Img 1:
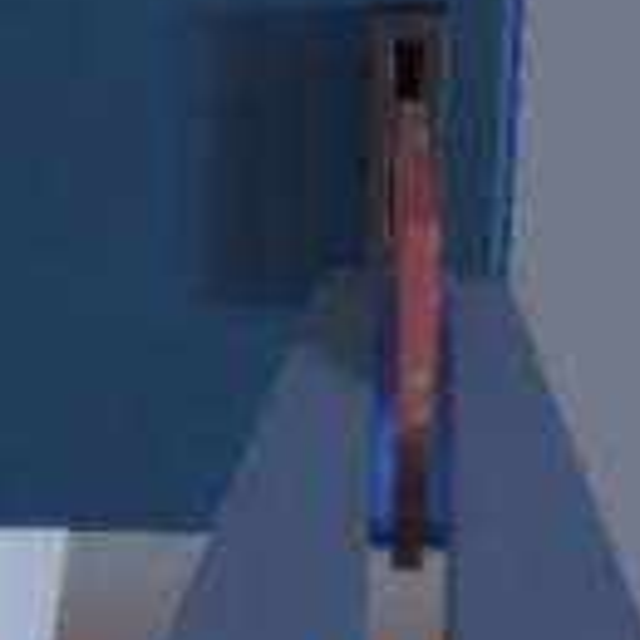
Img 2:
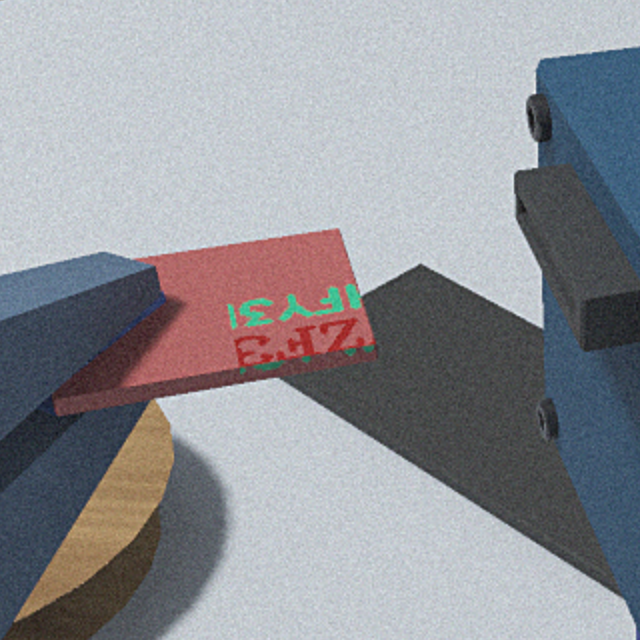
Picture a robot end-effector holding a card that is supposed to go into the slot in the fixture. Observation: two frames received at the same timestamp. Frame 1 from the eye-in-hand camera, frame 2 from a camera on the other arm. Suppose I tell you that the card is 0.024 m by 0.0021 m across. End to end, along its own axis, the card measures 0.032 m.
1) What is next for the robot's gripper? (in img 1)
It's lined up and straight, so push it straight in.
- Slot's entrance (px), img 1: (404, 174)
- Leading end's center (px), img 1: (405, 248)
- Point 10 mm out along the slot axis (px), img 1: (405, 206)
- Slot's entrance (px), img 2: (545, 257)
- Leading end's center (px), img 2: (358, 290)
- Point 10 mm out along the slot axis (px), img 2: (460, 271)
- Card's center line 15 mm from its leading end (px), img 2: (219, 312)
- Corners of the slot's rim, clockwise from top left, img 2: (518, 195), (575, 306), (575, 325), (518, 214)
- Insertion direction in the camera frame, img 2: [0.94, -0.18, 0.28]
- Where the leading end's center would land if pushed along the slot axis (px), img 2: (545, 259)
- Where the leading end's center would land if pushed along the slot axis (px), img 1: (402, 176)
